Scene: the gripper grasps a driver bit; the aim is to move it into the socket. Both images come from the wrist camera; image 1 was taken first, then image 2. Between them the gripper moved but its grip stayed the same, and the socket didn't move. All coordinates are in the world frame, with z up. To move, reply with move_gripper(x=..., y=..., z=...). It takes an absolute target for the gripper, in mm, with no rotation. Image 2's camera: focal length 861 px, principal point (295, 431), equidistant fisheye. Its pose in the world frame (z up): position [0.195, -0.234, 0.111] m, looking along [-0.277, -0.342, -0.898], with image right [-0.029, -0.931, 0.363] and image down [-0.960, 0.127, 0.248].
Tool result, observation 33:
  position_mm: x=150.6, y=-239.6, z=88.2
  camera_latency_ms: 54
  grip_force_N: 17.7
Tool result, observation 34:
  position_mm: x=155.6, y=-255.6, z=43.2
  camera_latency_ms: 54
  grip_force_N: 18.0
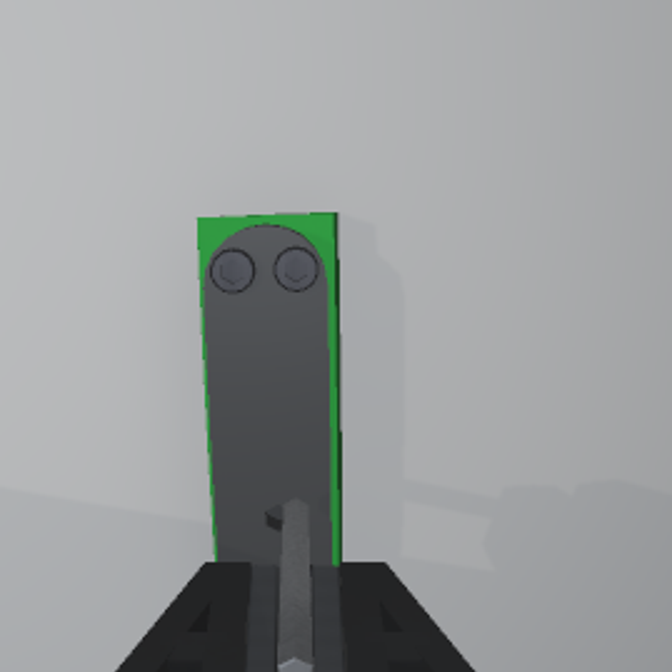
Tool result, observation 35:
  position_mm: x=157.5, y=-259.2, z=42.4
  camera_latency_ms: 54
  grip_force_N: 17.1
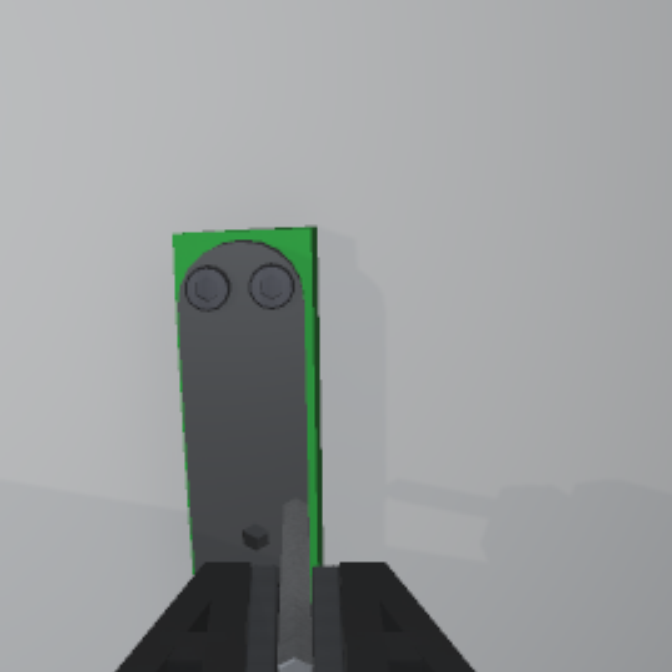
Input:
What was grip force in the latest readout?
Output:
17.1 N
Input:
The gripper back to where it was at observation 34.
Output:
move_gripper(x=155.6, y=-255.6, z=43.2)
